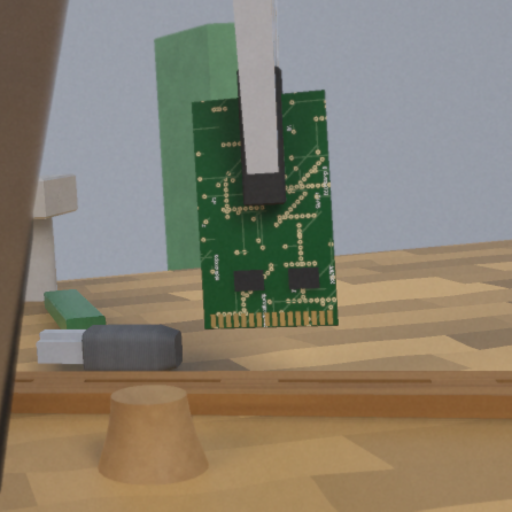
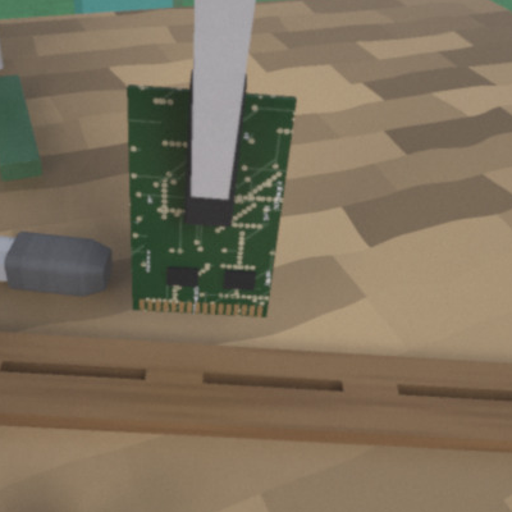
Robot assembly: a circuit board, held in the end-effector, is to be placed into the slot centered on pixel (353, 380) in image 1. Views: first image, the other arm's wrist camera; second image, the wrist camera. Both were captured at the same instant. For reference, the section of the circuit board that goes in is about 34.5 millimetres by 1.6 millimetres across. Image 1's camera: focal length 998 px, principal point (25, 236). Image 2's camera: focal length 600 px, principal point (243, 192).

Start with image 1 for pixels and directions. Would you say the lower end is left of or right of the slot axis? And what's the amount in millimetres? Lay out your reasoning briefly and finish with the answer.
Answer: Lower end at (270, 327), slot at (353, 380)
Gap along the axis ≈ 11.5 mm
Pushed straight in, it lands at (272, 369)
Its miss has a component of 79.8 px left
Scale that way ≈ 4.04 px/mm
Offset = 79.8 / 4.04 = 19.8 mm
=> Left, 19.8 mm
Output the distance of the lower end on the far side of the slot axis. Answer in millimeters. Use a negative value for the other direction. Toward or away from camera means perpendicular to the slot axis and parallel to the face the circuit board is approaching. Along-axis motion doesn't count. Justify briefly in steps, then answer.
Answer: Image 1: lower end at (270, 327), slot at (353, 380)
Image 2: lower end at (200, 312), slot at (273, 382)
Let g be the gap along the axis, d the offset away from image 1's camera, and s the offset to the right in image 1
s ≈ -19.8 mm
In image 1 it looks 14.0 mm out along the axis: 0.97 g + 0.25 d + 0.01 s = 14.0
In image 2 it looks 12.5 mm out along the axis: 0.58 g + 0.79 d + 0.19 s = 12.5
Solving: g = 11.5 mm, d = 12.1 mm
=> 12.1
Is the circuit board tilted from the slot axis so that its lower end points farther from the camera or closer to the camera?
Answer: Closer
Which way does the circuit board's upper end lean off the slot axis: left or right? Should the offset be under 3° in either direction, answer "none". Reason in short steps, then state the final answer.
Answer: Lower end at (270, 327)
30 mm back along its center line: (263, 214)
If it were straight, that would be at (264, 214)
The difference has a component of 1.3 px left
At about 3.9 px/mm, that's 1.3 / 3.9 = 0.3 mm
Its upper end leans asin(0.3 / 30) = 1° that way, so its lower end points right
=> none
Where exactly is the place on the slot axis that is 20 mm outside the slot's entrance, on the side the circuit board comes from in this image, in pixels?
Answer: (349, 301)
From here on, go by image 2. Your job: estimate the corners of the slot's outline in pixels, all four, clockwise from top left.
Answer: (203, 372), (341, 380), (343, 391), (202, 383)
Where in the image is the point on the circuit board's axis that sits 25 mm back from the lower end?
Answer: (204, 234)
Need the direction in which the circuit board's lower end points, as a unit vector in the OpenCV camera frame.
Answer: [-0.08, 0.84, 0.54]
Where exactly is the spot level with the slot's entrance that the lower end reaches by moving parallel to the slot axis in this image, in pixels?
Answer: (197, 340)
